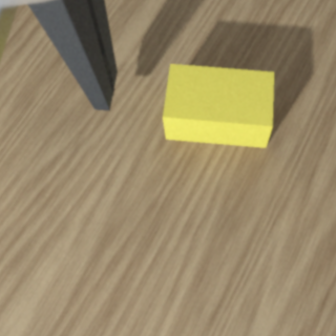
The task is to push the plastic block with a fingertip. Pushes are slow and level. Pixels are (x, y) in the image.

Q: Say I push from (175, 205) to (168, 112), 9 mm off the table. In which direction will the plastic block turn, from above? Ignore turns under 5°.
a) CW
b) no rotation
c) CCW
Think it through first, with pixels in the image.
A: In the image, it goes mostly up.
The center of mass is at (218, 106).
The push's line passes left of the center of mass.
Pushing up, left of the center of mass, turns it clockwise.
Answer: a
